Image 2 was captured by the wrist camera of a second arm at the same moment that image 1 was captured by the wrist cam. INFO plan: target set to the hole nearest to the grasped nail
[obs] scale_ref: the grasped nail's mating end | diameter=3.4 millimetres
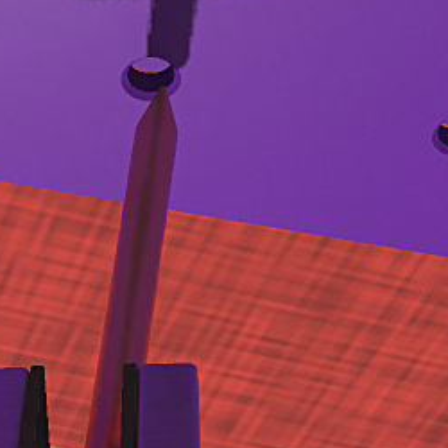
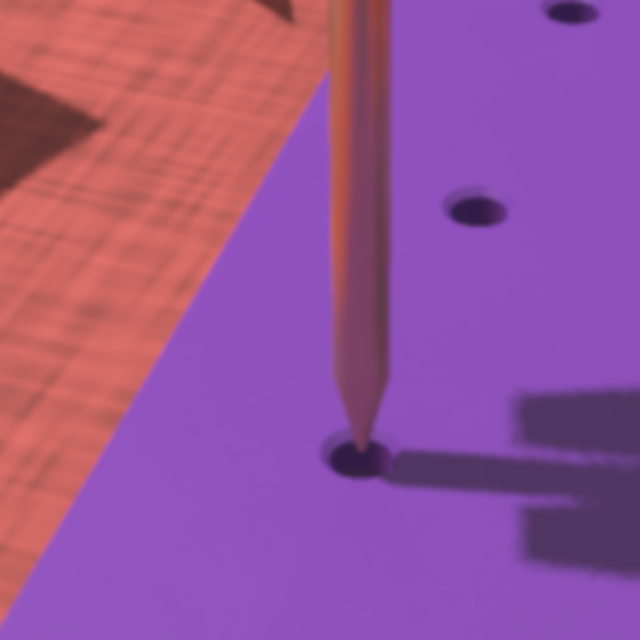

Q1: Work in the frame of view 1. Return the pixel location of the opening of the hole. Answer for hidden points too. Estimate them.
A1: [151, 79]

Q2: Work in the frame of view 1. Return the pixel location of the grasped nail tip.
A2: [163, 87]

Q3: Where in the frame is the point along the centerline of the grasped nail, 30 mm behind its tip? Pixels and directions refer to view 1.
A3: [119, 385]

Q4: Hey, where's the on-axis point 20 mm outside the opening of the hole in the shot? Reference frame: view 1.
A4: [153, 267]

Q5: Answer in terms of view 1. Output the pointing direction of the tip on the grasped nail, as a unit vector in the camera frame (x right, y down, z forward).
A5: [0.13, -0.72, 0.68]

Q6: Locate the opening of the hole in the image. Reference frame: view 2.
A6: [361, 452]

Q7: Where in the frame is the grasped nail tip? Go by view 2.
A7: [361, 448]

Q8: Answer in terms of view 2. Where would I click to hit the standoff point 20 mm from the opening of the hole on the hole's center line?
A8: [356, 165]

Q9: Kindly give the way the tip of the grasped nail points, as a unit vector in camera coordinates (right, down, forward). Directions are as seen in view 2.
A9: [0.02, 0.85, 0.53]

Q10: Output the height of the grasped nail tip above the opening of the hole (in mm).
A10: 1.1 mm

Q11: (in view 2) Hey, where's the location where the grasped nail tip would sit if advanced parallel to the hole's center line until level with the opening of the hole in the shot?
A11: [362, 463]

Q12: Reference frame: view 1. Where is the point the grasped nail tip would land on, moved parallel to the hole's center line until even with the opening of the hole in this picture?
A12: [163, 78]
